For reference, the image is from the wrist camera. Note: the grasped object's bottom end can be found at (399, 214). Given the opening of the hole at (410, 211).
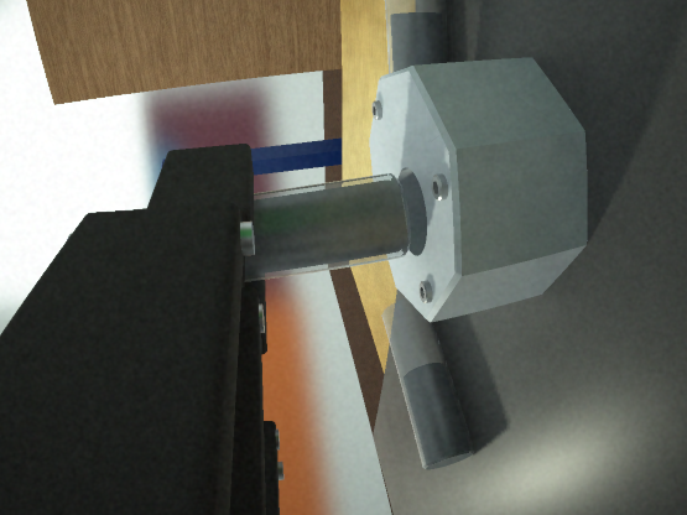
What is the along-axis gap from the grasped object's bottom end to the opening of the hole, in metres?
0.0033
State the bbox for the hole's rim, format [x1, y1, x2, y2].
[396, 167, 427, 255]
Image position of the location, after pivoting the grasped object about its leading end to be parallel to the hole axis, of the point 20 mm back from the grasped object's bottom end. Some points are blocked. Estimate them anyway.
(323, 225)
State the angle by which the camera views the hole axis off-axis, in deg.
71.2
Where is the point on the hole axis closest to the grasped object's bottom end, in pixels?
(398, 213)
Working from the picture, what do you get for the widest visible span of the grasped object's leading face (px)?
77
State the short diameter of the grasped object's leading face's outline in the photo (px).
18
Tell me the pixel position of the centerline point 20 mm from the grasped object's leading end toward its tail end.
(322, 227)
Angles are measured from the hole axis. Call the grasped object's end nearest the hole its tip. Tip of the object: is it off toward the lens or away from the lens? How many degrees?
Toward the lens, 3.5°
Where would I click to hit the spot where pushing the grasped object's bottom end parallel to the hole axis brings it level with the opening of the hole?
(411, 212)
